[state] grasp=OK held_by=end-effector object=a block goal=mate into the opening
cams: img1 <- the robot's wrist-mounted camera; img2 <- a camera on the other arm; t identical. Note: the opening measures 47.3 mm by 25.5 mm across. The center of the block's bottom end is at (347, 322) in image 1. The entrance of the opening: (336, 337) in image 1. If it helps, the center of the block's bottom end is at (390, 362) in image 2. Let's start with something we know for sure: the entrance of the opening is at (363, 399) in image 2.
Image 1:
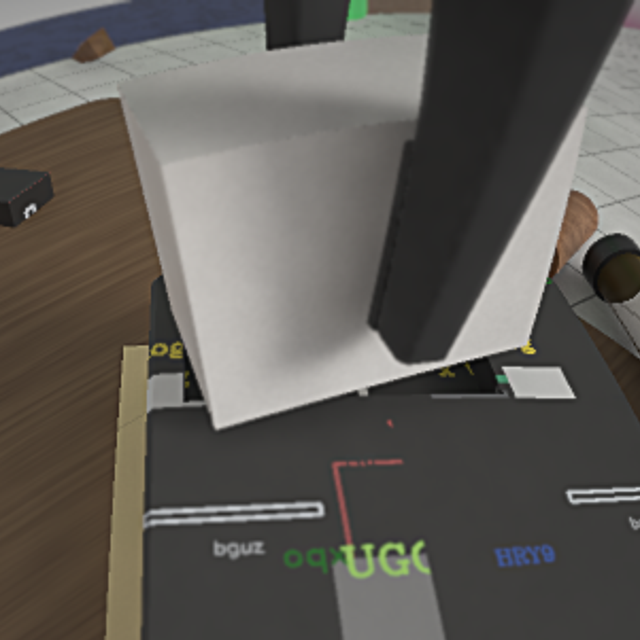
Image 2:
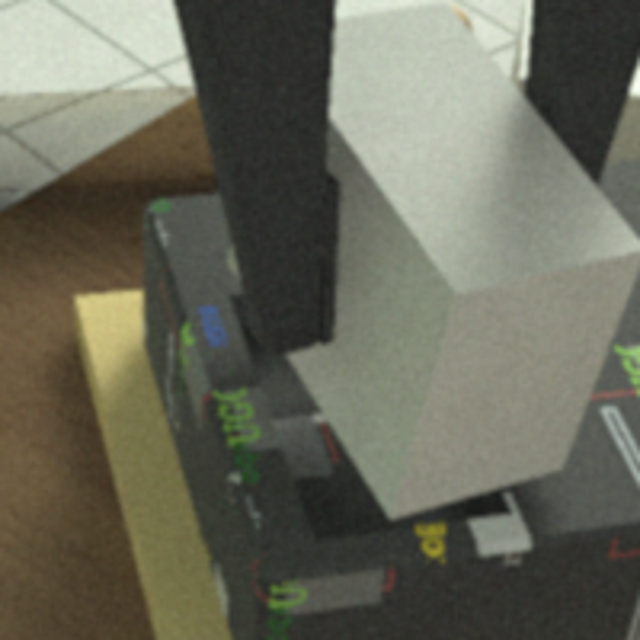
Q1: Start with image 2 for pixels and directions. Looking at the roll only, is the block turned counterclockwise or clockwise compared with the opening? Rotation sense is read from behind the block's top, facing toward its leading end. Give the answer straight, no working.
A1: Counterclockwise

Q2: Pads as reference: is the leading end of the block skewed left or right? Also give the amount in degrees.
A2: Left, 3 deg

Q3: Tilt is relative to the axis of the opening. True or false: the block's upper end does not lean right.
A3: false

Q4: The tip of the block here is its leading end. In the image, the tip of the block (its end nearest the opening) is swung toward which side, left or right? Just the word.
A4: left

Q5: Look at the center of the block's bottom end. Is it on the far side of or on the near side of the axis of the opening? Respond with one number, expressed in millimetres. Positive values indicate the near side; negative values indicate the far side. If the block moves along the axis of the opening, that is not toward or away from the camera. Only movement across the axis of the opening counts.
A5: -2

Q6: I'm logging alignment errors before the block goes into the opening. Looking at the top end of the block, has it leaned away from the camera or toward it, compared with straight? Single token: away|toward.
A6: toward

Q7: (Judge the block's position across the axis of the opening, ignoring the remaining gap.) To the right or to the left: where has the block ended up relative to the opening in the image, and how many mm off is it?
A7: To the right, 3 mm

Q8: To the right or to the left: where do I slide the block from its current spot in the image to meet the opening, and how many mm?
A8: To the left, 3 mm

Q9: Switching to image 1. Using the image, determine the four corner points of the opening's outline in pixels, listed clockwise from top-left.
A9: (181, 294), (454, 290), (504, 394), (183, 402)

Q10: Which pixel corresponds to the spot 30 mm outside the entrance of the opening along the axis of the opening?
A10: (357, 158)

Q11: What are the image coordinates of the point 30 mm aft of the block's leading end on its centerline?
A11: (349, 135)

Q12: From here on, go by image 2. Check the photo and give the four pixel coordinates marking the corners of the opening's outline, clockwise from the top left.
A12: (228, 295), (406, 277), (513, 514), (314, 540)

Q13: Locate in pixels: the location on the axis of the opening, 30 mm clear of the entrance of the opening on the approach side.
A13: (387, 212)

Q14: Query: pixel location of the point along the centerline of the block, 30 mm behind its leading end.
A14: (437, 185)

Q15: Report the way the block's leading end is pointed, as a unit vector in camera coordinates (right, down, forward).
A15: [-0.19, 0.65, 0.74]

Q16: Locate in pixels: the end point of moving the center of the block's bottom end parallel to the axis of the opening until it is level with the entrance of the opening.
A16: (386, 394)

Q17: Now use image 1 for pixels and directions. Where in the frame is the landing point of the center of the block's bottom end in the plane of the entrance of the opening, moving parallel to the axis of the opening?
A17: (343, 350)

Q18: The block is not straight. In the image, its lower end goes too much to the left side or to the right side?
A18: right
